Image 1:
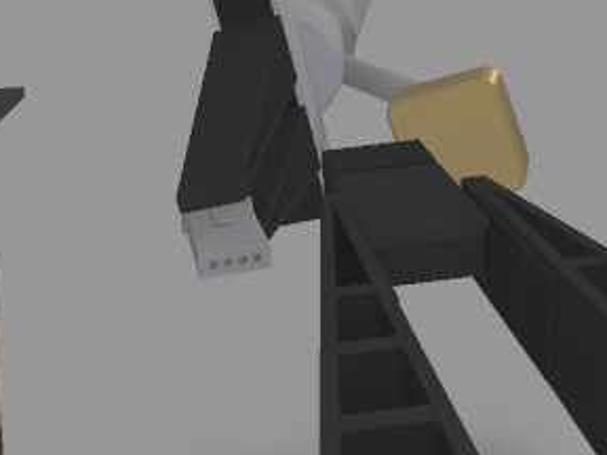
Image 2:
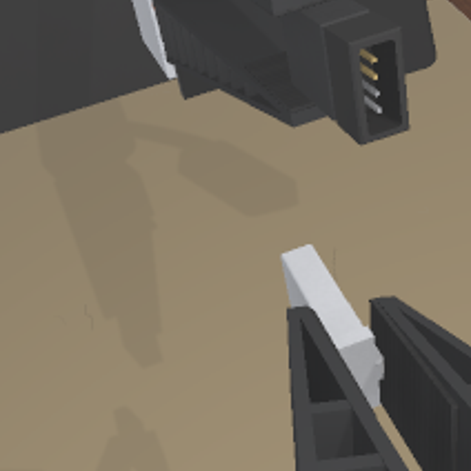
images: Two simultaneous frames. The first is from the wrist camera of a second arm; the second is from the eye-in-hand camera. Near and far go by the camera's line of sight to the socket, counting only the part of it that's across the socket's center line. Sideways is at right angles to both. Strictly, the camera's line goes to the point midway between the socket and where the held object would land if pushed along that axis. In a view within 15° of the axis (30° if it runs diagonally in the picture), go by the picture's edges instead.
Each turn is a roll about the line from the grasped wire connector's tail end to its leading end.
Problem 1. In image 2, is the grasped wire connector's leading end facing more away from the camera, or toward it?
away

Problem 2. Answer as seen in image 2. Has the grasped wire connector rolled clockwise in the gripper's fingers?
no

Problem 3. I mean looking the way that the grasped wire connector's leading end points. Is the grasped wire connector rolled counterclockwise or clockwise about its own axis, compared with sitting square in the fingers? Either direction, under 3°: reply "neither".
counterclockwise

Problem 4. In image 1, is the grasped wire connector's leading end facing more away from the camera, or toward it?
toward
